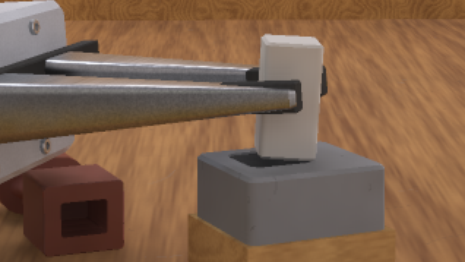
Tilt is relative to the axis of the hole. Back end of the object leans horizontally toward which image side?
Right
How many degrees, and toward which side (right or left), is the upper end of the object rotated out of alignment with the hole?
3.9° to the right
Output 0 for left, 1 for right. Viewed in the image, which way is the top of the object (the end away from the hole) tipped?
1
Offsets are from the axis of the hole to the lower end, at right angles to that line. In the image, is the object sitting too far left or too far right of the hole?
Right
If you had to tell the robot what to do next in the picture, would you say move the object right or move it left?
I'd say move it left.
